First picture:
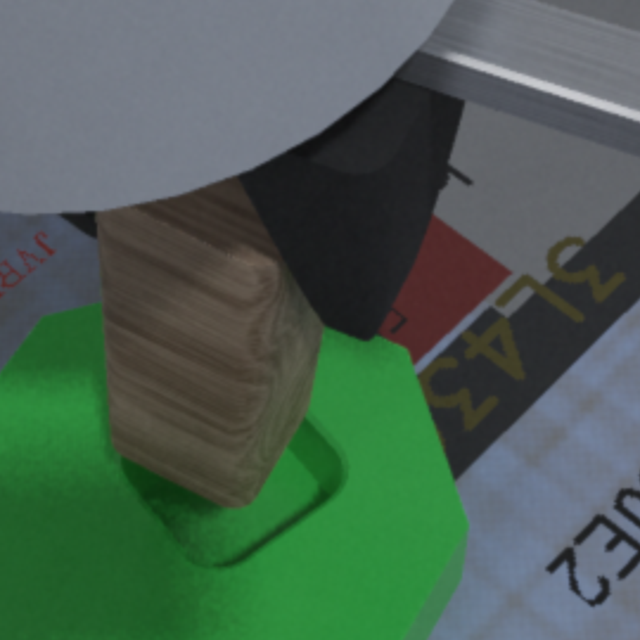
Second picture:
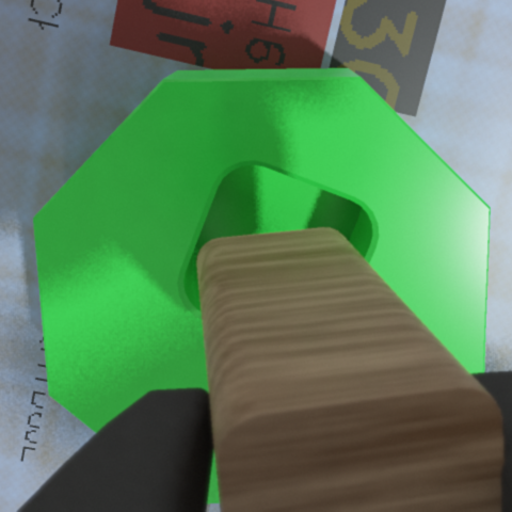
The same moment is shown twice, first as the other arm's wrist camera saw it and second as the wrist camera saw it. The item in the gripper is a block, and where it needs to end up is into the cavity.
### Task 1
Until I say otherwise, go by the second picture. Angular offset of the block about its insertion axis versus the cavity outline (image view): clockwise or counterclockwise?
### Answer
counterclockwise

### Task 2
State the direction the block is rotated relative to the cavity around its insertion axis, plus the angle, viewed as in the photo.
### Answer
counterclockwise, 25°

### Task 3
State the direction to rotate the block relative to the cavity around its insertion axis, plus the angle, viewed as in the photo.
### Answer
clockwise, 25°

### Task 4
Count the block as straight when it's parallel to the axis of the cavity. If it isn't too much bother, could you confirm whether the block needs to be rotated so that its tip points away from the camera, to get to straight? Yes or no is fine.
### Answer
No

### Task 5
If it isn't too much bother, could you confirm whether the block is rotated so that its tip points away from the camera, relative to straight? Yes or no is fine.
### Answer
Yes

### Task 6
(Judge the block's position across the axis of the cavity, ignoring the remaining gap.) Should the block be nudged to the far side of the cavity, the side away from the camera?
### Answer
No

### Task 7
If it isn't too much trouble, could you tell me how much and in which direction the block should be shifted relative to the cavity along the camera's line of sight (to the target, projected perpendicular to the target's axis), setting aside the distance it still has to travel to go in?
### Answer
2.4 mm toward the camera

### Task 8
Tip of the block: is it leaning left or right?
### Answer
Left.
